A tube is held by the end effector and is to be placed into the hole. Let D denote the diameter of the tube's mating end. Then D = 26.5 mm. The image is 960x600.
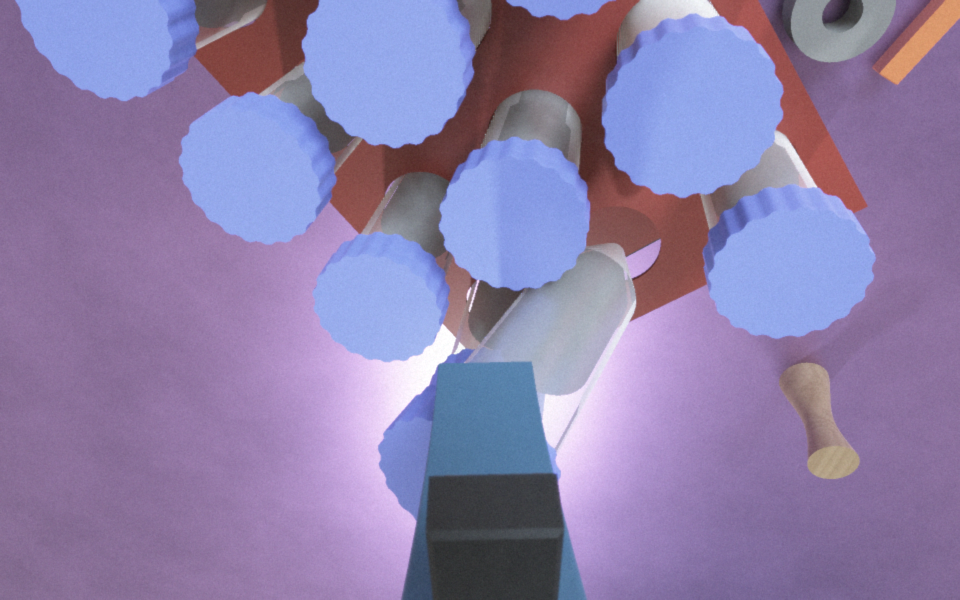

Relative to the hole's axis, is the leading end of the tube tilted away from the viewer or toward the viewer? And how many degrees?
Away, 3 degrees

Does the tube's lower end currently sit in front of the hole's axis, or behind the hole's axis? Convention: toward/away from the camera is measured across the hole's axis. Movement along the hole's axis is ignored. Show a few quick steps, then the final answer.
Leading end at [613, 253], hole at [615, 246]
Gap along the axis ≈ 12.2 mm
Pushed straight in, it lands at [613, 232]
Its miss has a component of 13.6 px toward the viewer
Scale that way ≈ 2.85 px/mm
Offset = 13.6 / 2.85 = 4.8 mm
Answer: In front

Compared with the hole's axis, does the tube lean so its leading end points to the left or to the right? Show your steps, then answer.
Leading end at [613, 253]
50 mm back along its center line: [549, 347]
If it were straight, that would be at [614, 363]
The difference has a component of 64.5 px to the left
At about 4.35 px/mm, that's 64.5 / 4.35 = 14.8 mm
Its tail end leans asin(14.8 / 50) = 17° that way, so its leading end points to the right
Answer: Right
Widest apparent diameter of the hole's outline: 90 px
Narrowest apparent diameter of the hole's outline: 77 px
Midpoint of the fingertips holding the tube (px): [486, 436]
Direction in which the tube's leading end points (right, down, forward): [0.45, -0.50, 0.74]
